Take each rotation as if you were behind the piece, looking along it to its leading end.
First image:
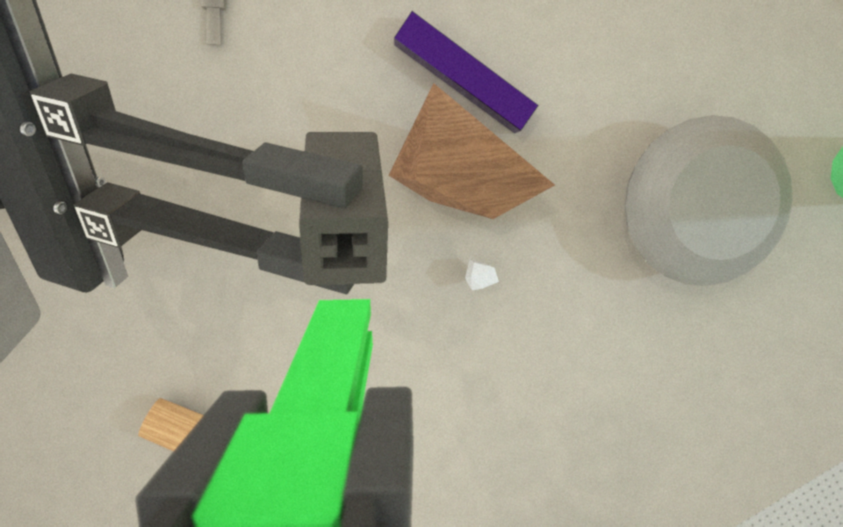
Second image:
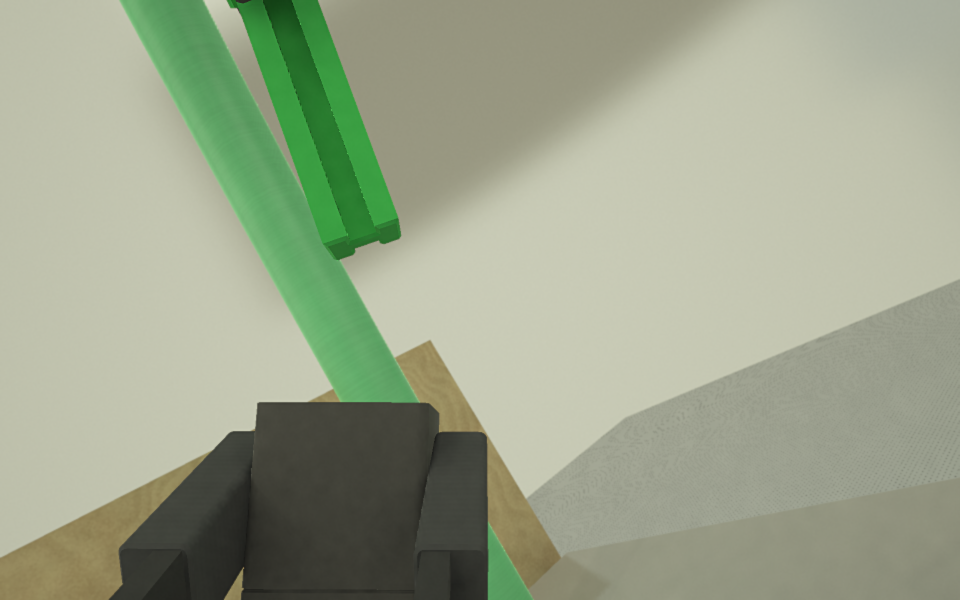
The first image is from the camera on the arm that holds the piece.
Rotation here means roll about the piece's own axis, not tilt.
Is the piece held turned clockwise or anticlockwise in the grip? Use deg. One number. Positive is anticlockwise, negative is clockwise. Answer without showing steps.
0.0
